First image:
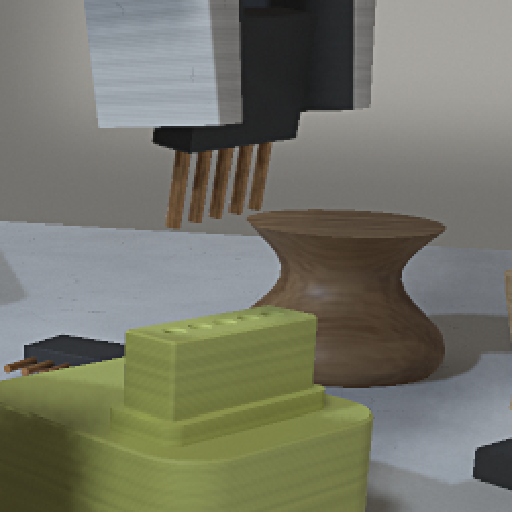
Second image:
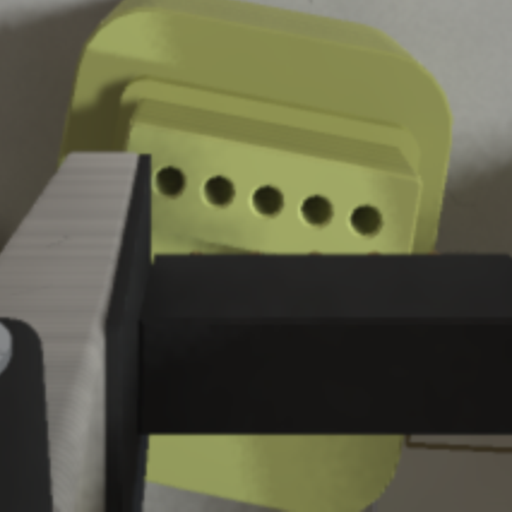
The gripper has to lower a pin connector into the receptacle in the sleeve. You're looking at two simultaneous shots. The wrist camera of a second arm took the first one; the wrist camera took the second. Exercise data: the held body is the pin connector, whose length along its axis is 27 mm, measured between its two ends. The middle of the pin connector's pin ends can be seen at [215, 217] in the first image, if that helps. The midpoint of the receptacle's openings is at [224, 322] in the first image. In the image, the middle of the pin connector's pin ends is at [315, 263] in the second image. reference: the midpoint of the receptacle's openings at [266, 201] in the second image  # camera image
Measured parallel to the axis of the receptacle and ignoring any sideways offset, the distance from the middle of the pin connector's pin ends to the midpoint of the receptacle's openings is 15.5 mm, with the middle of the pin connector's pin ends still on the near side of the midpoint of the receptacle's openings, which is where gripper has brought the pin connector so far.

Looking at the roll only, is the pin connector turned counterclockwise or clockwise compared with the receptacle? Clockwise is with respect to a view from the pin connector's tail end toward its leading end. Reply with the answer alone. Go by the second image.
counterclockwise

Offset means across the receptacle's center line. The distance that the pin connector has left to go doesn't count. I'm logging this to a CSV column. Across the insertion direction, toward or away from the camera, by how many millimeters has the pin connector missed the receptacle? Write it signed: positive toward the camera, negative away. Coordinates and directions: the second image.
-1

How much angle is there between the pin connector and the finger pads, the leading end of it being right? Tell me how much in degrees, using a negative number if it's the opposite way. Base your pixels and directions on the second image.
0

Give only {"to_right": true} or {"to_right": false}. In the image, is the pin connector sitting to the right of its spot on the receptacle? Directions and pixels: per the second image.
{"to_right": true}

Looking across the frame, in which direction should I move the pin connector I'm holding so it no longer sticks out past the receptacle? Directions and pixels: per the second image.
To the left.

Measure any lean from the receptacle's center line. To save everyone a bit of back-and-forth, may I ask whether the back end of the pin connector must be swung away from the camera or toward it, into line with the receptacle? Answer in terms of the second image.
Away

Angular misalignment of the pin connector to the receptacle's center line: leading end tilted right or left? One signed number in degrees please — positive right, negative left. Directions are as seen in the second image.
-3

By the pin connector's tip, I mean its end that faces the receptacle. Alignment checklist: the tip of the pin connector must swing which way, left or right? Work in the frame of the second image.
right
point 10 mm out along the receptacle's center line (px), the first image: [227, 253]
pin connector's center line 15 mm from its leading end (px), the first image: [232, 107]
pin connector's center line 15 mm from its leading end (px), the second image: [340, 314]
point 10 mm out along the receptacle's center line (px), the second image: [270, 238]
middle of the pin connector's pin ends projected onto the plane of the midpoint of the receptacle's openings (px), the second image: [301, 202]
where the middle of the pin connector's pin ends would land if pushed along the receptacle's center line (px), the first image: [210, 325]

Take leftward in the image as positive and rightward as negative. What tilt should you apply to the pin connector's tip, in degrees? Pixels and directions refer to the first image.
-7°

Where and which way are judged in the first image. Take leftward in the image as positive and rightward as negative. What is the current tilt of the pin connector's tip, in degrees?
7°

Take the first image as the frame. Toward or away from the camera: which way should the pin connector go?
Away from the camera
